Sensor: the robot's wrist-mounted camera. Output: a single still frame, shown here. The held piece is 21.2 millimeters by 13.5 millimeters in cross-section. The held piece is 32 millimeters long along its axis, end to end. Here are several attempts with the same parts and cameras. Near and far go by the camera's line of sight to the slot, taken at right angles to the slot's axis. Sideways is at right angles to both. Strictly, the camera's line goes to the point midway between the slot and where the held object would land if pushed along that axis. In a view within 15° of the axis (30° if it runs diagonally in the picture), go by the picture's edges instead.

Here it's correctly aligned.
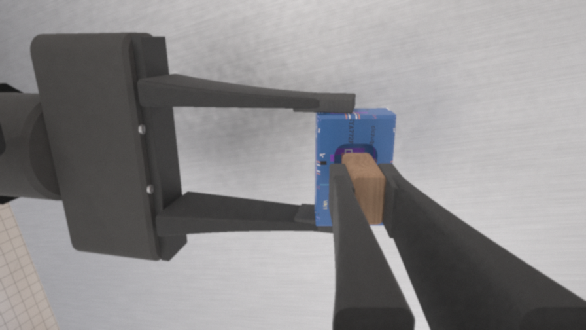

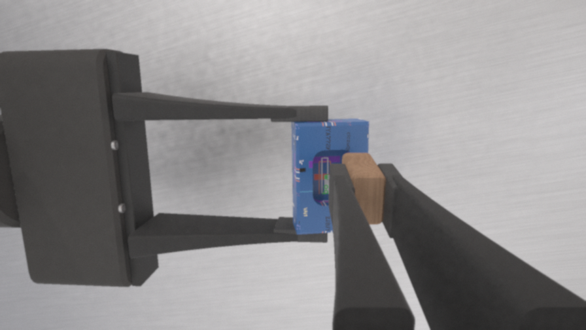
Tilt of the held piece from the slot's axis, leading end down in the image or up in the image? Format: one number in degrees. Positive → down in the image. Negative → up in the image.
-6

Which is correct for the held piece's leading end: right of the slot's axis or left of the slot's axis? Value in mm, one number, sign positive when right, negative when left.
+9

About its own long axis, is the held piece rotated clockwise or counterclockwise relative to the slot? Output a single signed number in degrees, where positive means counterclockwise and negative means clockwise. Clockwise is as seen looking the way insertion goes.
0

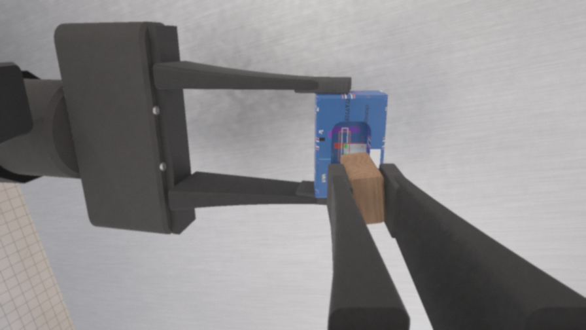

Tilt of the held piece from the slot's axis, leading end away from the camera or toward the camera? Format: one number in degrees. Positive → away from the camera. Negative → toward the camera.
0

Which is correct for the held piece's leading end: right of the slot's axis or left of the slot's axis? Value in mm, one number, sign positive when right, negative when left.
-3

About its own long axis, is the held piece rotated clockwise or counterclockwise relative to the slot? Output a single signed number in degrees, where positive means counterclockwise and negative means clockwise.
+7

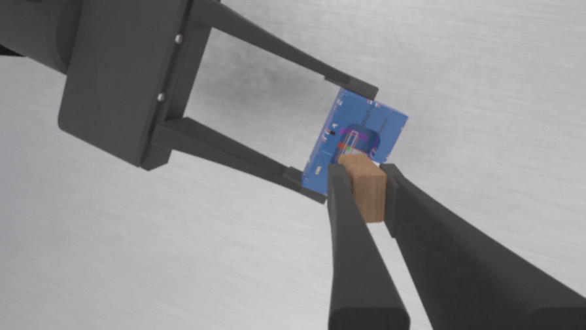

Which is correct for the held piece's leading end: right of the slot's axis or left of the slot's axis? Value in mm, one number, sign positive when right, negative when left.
-7

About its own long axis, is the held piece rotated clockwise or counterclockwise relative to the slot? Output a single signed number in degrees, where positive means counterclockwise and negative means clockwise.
+23

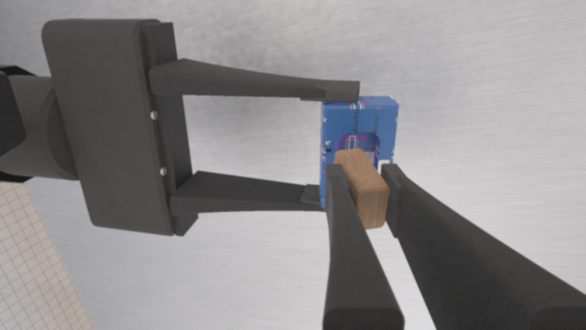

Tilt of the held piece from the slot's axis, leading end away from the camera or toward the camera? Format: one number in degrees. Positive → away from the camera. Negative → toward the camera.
-12

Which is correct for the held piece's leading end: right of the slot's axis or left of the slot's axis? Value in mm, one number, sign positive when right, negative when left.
-7

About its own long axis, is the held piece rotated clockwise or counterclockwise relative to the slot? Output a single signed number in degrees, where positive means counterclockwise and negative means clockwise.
0

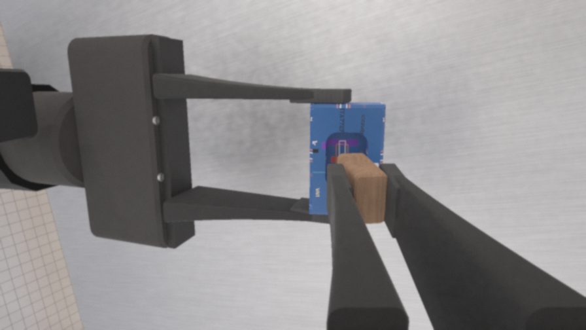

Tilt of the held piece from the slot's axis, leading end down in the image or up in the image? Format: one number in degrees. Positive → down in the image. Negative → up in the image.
-4

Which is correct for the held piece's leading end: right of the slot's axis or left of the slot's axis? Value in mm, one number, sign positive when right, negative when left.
+2

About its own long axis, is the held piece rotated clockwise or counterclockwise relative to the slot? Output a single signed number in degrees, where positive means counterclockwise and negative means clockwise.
0

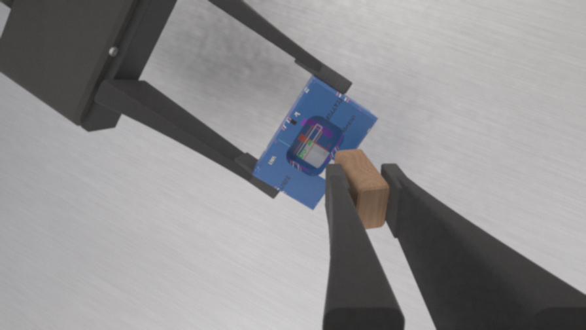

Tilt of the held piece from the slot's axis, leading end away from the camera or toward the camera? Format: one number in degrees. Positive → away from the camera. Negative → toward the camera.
-16

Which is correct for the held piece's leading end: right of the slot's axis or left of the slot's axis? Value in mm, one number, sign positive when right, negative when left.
+12

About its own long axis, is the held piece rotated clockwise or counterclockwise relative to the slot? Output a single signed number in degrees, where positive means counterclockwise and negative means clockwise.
+33

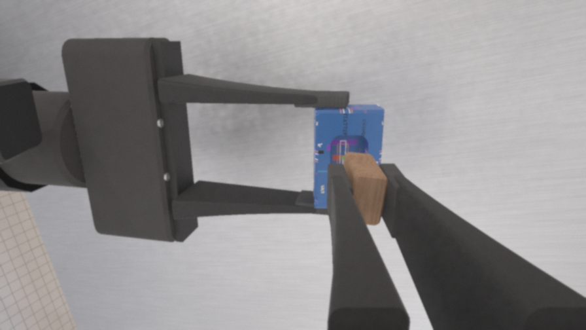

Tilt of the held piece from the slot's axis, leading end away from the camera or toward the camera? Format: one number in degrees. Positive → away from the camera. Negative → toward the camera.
0

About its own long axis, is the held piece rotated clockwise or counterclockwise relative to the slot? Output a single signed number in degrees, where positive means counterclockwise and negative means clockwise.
-7
